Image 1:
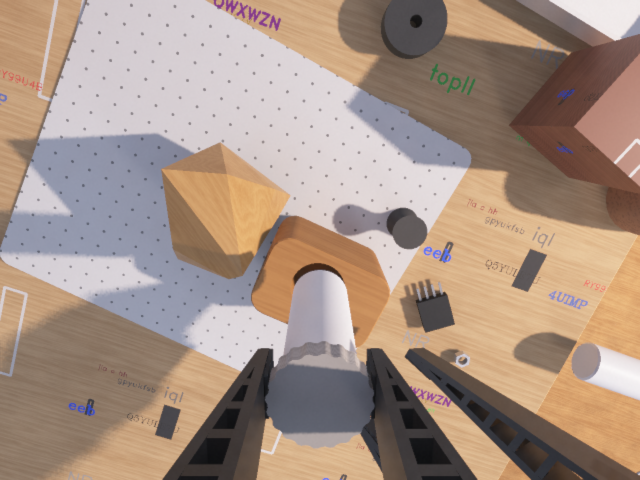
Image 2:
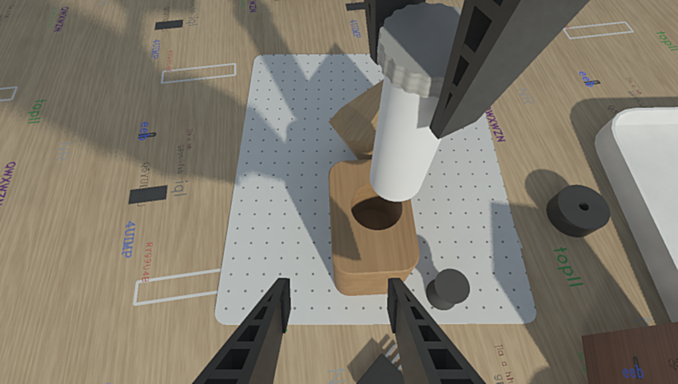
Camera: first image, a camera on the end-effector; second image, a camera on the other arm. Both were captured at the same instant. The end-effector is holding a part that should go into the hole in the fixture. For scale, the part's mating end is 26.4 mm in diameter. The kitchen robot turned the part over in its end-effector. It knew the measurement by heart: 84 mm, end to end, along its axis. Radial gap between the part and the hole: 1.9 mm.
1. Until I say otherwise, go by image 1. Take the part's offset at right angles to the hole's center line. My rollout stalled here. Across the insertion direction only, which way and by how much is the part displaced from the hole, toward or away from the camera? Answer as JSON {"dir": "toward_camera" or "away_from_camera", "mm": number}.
{"dir": "toward_camera", "mm": 7.5}
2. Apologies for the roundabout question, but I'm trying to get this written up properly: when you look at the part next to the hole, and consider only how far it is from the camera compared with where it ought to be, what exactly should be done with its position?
Move it farther from the camera
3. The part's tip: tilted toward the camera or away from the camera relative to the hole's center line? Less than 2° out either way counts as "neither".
neither
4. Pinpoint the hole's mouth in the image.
(317, 288)
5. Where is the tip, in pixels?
(319, 295)
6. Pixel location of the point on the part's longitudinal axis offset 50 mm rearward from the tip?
(319, 346)
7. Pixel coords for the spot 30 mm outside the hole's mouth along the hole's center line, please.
(317, 311)
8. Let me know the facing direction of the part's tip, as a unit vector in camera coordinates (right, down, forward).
[0.00, -0.26, 0.96]
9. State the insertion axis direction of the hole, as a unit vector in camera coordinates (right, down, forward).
[0.00, -0.26, 0.96]
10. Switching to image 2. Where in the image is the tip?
(395, 179)
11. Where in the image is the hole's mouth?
(376, 206)
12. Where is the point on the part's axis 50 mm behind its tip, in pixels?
(413, 114)
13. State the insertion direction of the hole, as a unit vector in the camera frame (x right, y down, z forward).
[0.00, 0.46, 0.89]
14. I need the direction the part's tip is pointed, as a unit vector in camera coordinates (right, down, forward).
[0.00, 0.46, 0.89]
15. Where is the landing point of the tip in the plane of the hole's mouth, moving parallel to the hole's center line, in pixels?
(388, 202)
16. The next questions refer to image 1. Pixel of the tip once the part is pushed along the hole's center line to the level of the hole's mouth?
(319, 276)
